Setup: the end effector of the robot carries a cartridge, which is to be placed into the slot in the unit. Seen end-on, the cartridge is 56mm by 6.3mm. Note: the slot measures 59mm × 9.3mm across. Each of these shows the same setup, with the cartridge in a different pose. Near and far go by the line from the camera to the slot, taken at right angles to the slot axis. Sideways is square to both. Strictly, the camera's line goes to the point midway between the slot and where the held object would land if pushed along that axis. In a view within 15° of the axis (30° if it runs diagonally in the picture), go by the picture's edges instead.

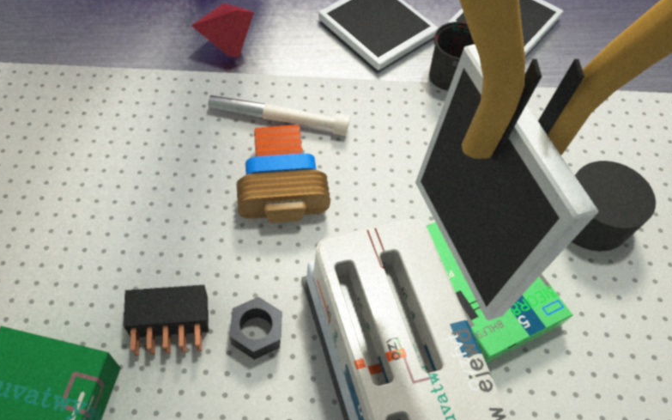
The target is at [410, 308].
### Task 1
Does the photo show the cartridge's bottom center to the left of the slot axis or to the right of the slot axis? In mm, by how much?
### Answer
3.8 mm right
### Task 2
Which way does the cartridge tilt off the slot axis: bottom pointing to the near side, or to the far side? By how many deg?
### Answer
0°
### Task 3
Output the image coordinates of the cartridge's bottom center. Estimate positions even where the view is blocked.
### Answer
[456, 245]
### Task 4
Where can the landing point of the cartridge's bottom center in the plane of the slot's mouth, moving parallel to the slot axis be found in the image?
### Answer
[414, 319]

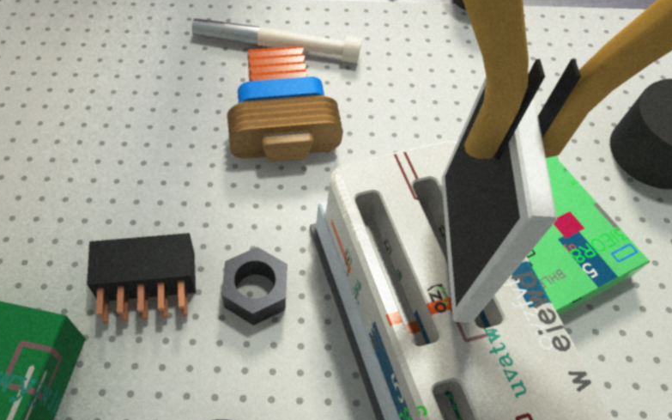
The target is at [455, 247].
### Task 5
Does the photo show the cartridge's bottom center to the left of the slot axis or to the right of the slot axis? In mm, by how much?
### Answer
0.3 mm left
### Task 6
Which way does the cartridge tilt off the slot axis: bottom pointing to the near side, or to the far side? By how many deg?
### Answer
0°
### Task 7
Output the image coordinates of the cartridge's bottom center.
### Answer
[455, 245]
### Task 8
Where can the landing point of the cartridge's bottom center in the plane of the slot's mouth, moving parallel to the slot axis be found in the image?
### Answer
[453, 249]

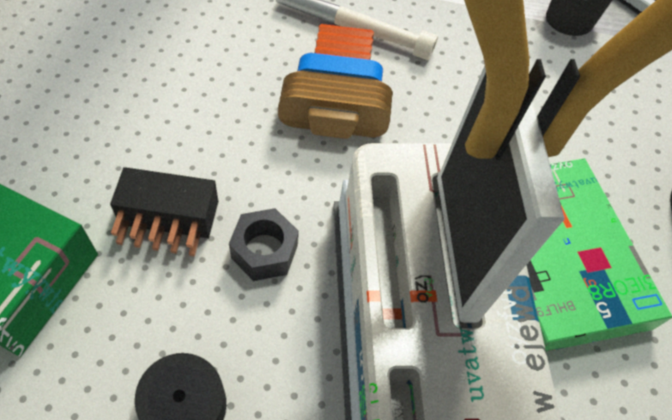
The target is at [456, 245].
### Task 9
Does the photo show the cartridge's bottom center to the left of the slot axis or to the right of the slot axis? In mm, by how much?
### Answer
0.0 mm
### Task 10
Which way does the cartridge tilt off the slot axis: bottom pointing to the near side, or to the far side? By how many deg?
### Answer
0°
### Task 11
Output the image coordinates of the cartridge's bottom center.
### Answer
[456, 245]
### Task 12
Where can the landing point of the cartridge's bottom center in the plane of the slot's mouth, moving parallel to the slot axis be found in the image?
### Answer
[456, 245]

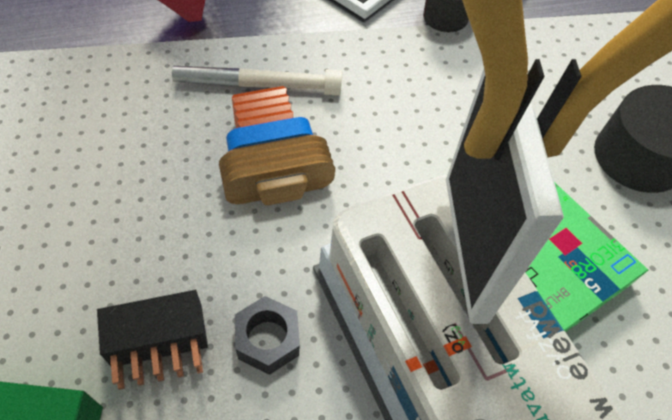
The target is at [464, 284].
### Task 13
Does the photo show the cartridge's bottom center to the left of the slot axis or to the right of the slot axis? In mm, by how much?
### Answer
5.9 mm left
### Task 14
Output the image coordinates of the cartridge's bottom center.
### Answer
[465, 246]
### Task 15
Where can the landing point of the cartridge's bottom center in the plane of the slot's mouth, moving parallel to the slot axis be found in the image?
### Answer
[457, 262]

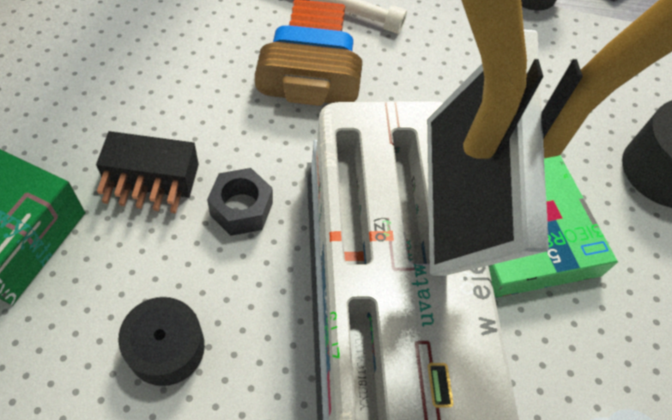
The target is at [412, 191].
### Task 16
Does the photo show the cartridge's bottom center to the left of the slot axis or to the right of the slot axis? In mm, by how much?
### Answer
8.3 mm right
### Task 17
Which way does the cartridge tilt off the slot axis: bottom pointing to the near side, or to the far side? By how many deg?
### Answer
16° to the far side
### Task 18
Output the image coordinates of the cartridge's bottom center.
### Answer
[436, 195]
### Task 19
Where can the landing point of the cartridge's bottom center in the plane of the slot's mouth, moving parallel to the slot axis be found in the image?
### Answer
[429, 210]

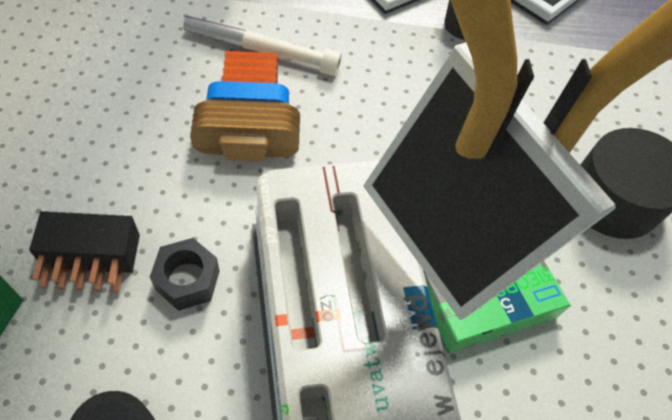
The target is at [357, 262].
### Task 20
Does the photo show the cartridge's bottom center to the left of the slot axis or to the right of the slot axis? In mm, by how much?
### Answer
16.6 mm right
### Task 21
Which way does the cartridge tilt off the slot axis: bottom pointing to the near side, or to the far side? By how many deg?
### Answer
8° to the near side
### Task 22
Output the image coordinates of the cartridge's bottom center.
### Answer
[414, 247]
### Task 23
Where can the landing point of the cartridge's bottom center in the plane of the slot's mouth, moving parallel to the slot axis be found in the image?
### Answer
[406, 266]

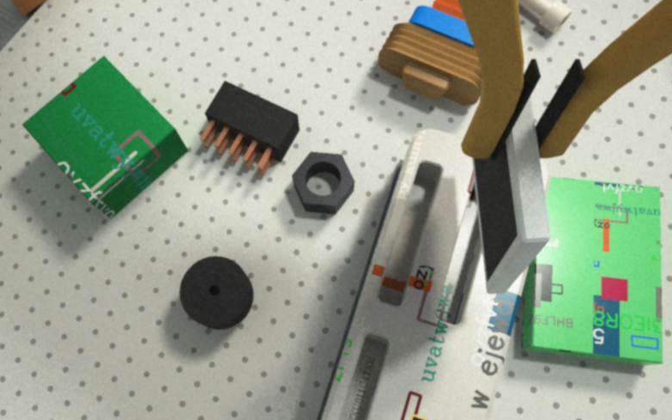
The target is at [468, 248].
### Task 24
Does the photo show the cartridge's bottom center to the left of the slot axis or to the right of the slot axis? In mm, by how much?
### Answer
2.0 mm right
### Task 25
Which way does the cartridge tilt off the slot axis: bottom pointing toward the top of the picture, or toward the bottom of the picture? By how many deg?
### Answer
2° down
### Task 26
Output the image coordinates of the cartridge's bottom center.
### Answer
[487, 214]
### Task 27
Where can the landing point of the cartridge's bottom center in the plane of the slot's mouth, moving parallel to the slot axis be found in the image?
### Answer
[472, 232]

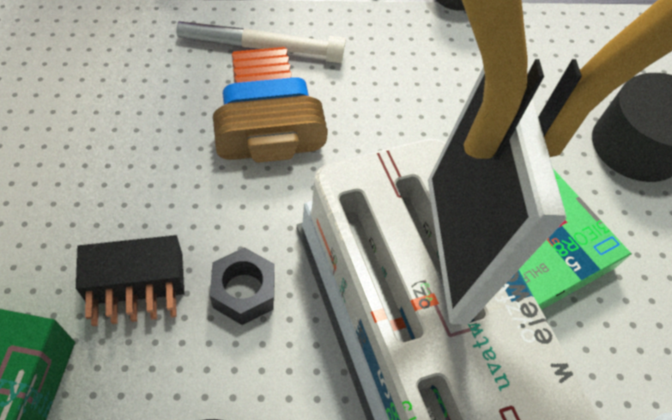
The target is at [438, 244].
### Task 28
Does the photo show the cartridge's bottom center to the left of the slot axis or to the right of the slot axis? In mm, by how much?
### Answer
2.8 mm right
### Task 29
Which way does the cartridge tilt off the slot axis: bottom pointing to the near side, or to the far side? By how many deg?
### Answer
3° to the near side
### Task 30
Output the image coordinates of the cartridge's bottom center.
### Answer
[446, 247]
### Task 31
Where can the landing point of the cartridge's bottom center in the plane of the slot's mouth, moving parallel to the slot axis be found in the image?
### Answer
[442, 253]
